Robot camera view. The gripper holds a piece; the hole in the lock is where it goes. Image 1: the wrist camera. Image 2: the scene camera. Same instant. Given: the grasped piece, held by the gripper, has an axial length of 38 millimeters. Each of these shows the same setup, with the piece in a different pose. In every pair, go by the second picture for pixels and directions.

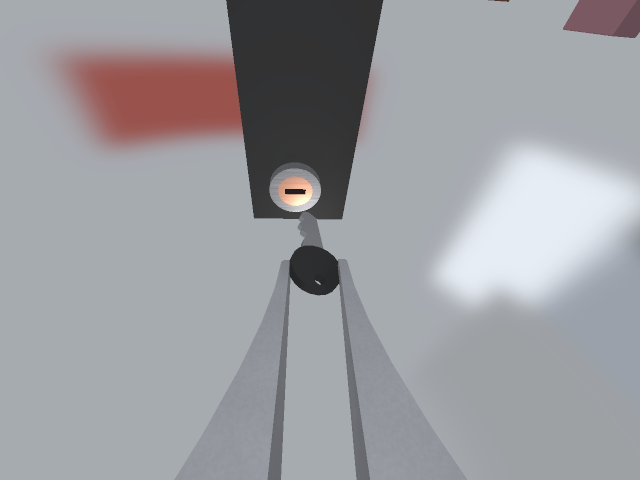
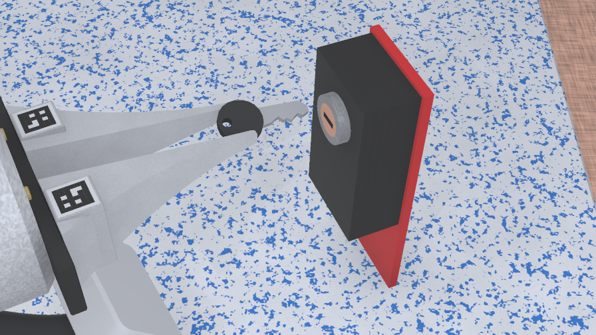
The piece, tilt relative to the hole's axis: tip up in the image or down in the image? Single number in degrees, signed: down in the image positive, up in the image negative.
+6
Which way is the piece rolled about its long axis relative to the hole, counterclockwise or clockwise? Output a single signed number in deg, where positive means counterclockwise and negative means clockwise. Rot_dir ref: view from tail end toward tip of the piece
-18
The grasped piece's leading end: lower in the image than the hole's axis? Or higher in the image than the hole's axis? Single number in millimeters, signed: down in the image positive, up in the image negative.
-7
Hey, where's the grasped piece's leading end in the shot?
(307, 109)
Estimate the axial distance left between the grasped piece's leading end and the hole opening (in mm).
8

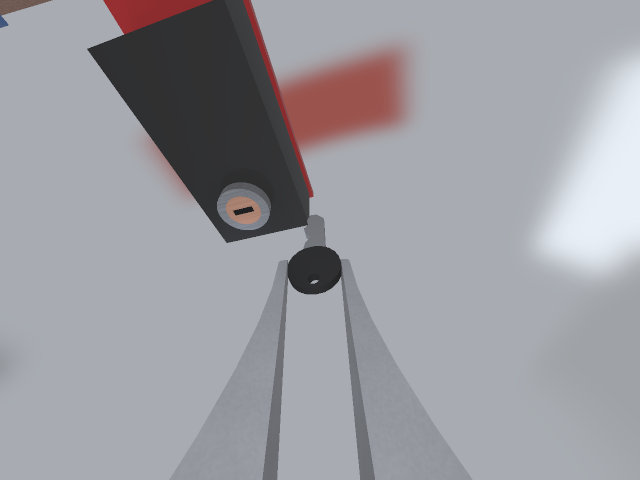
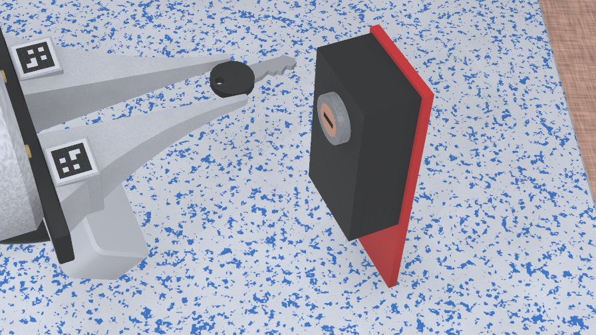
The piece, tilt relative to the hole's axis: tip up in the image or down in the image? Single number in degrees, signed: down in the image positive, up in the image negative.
0
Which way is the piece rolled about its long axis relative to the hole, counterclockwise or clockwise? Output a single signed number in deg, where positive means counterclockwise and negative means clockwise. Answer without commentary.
-5
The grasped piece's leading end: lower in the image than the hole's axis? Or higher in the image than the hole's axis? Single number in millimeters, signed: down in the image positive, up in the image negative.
-27
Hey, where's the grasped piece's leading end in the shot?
(295, 62)
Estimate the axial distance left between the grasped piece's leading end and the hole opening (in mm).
3

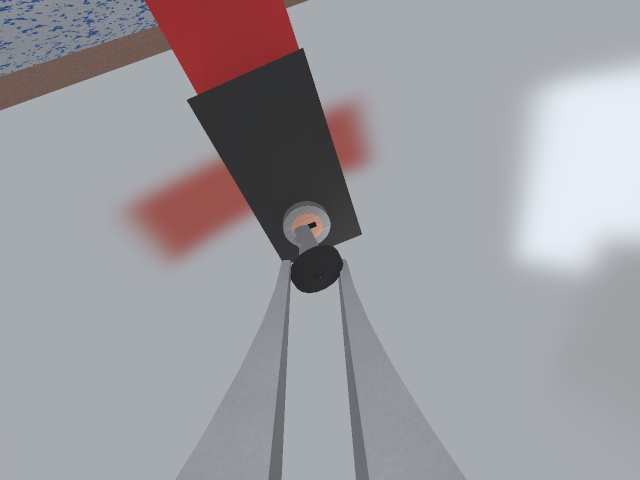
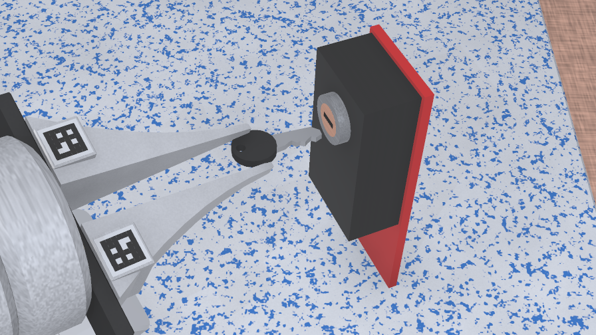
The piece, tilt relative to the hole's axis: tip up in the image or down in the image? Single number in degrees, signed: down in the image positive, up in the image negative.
+5
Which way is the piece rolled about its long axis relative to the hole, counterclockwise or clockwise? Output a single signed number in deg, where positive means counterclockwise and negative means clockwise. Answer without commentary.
+4
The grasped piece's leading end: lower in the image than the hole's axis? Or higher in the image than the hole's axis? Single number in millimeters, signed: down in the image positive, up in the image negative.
+5
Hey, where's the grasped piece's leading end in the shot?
(320, 134)
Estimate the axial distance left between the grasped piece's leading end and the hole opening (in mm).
5

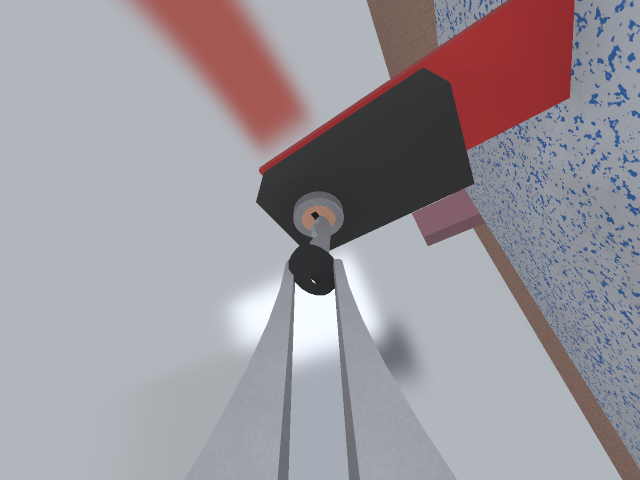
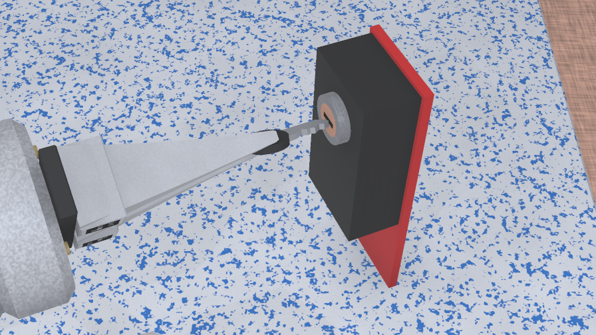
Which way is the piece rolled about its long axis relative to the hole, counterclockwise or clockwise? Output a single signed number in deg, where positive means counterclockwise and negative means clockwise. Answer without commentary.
+27
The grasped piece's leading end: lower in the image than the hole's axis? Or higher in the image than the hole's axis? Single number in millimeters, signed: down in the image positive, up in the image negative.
+1
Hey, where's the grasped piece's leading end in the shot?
(327, 122)
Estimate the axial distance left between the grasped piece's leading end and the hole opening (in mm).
0

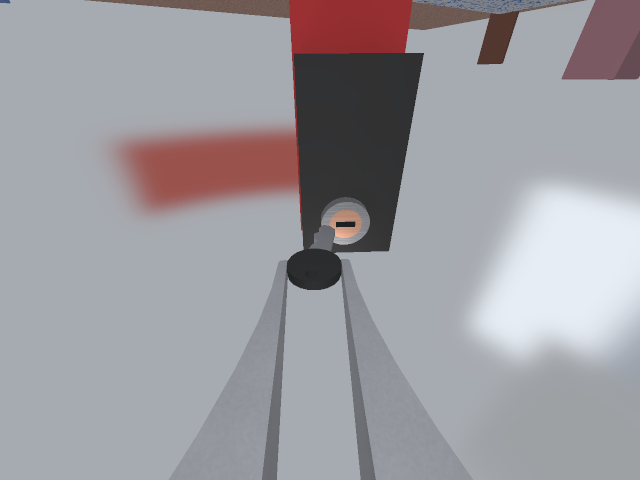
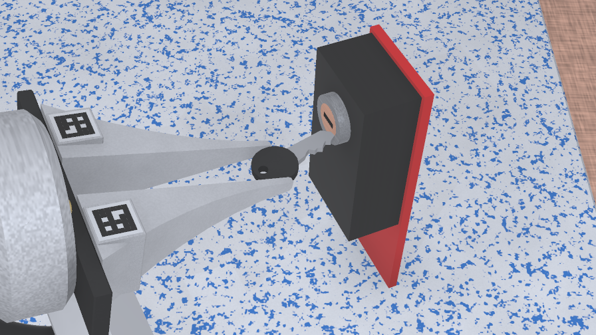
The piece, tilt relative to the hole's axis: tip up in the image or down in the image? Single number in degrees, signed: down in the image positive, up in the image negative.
-10
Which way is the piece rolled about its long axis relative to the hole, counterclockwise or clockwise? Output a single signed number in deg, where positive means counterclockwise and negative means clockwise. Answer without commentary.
0
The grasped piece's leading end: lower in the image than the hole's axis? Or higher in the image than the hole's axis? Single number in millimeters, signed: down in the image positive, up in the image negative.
+7
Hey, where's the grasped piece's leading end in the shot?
(332, 135)
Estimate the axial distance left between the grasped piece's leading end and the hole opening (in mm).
2

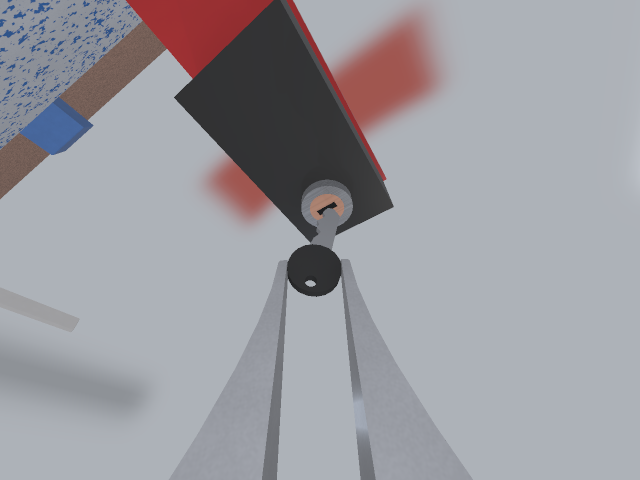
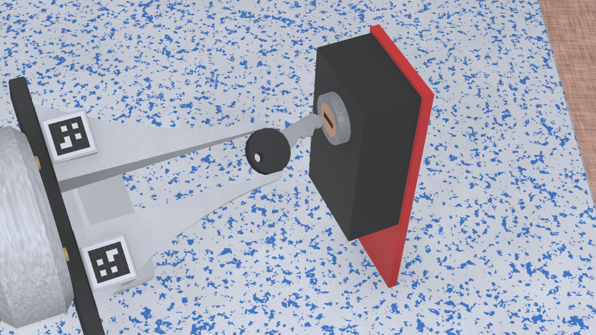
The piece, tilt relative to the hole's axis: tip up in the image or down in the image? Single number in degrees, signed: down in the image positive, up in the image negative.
-12
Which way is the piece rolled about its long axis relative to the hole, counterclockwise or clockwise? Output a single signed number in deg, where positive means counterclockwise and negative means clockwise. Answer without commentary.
-40
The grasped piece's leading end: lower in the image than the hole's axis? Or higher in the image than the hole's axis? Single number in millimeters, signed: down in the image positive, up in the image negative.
-1
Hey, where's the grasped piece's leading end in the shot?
(321, 119)
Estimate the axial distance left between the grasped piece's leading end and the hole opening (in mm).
3
